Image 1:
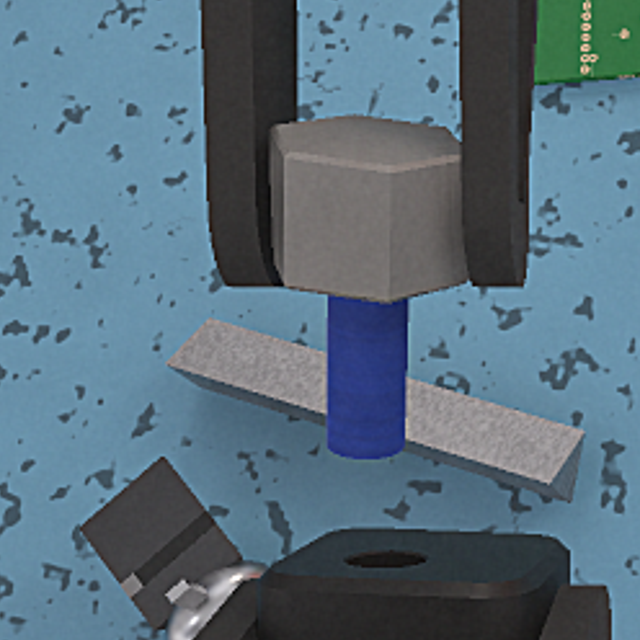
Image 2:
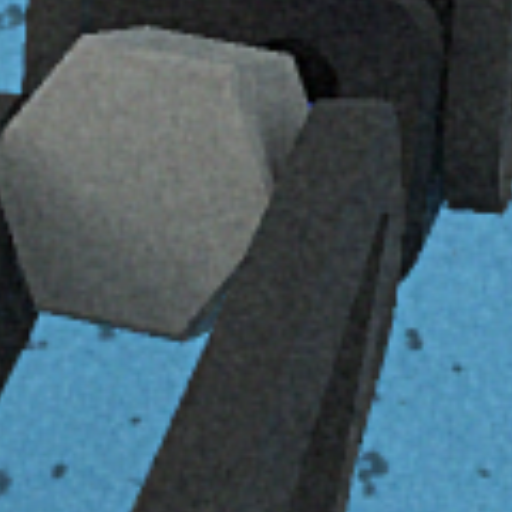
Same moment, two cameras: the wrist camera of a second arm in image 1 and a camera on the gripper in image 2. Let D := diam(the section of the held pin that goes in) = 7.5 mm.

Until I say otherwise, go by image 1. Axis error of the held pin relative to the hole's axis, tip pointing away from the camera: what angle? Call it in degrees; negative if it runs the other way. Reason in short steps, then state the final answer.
If it were straight, the held pin would be seen about 81° from end-on
It's seen about 66° from end-on
Its tail end leans 81 - 66 = 15° towards the camera, so its tip points away from the camera
Answer: 15
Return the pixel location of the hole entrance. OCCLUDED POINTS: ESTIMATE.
[386, 559]
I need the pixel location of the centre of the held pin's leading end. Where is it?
[365, 443]
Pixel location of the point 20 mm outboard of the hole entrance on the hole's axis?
[385, 357]
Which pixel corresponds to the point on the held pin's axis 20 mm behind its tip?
[369, 248]
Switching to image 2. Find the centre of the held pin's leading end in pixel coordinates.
[278, 145]
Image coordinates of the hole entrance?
[286, 91]
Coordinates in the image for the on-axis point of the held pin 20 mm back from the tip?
[187, 172]
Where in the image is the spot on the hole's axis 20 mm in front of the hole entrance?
[222, 188]
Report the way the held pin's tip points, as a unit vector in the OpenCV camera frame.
[0.14, 0.04, 0.99]
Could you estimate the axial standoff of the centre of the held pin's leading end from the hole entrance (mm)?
11.5
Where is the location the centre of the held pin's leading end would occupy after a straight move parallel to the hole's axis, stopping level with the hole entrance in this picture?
[312, 91]
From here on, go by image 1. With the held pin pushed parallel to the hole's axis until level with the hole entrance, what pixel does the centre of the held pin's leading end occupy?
[366, 558]
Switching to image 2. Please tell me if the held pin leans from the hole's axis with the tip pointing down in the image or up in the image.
down
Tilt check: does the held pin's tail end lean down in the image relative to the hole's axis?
no
